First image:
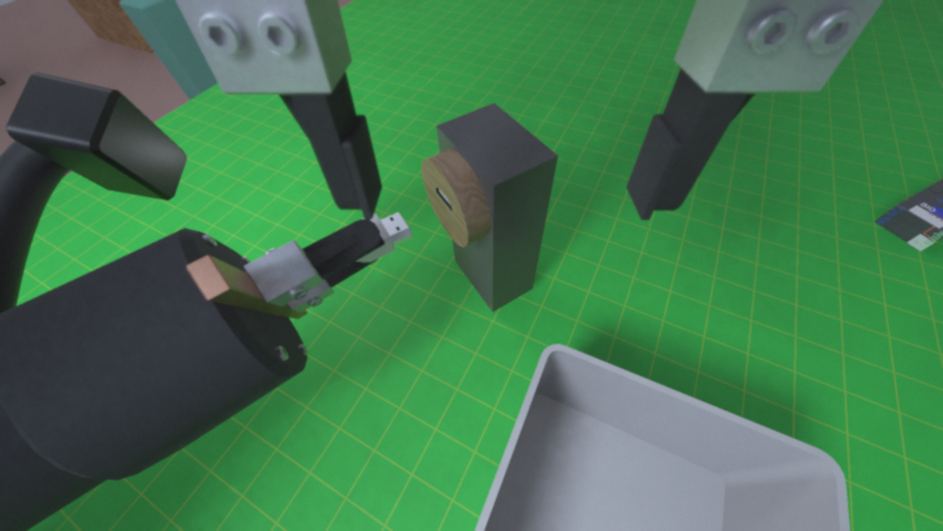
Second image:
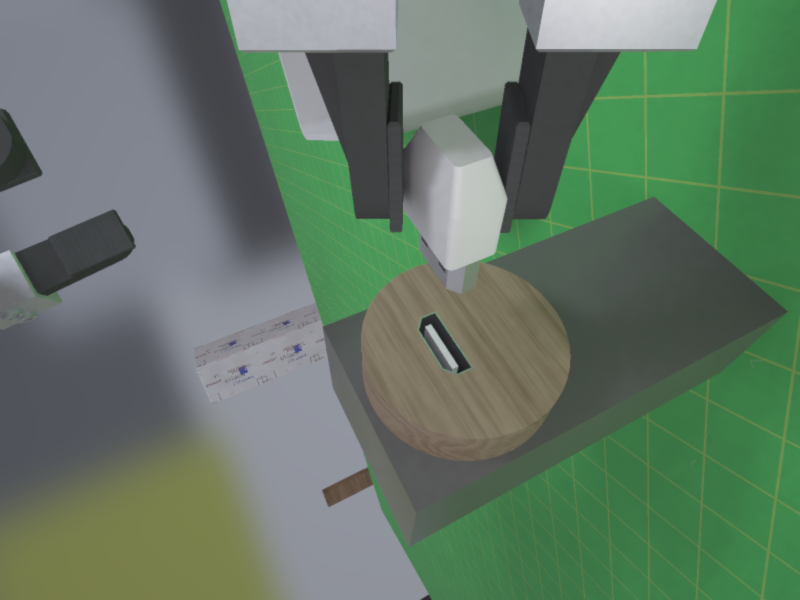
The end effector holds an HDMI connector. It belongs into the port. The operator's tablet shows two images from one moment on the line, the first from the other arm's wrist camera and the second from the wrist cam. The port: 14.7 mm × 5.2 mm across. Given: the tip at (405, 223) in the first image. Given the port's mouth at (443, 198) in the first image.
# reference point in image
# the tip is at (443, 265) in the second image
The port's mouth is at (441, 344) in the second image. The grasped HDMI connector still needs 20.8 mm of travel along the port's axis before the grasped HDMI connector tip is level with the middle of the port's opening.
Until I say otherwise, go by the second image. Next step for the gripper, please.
Move the HDMI connector 2 mm to the right and 3 mm nearer to the camera. Then guide it straight in.

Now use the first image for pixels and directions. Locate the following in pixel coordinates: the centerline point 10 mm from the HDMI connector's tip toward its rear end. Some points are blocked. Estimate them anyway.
(383, 232)

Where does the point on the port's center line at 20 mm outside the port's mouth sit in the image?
(403, 216)

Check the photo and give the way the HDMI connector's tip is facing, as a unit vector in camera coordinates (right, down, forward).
[0.85, -0.43, 0.30]

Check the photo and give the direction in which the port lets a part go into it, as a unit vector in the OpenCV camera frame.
[0.85, -0.45, 0.26]

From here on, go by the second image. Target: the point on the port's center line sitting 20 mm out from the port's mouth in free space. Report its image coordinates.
(452, 283)

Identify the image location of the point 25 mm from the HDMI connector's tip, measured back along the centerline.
(455, 147)

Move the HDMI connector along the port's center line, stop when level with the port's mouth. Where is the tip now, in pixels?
(433, 330)

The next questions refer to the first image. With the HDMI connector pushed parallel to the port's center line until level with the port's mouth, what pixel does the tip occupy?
(447, 203)
